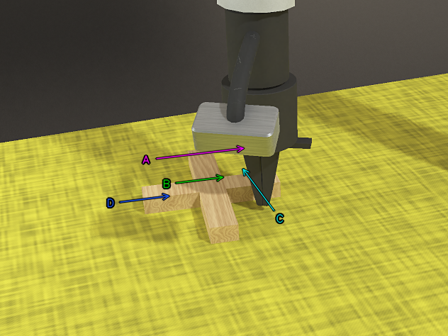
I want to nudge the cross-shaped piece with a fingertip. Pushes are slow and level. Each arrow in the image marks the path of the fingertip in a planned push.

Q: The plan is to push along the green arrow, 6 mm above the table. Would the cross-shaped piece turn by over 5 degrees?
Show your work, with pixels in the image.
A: The push goes from [175, 183] to [222, 177].
In the image, it goes mostly right.
The center of mass is at [211, 191].
The push's line passes above the center of mass.
Pushing right, above the center of mass, turns it clockwise.
Answer: Yes
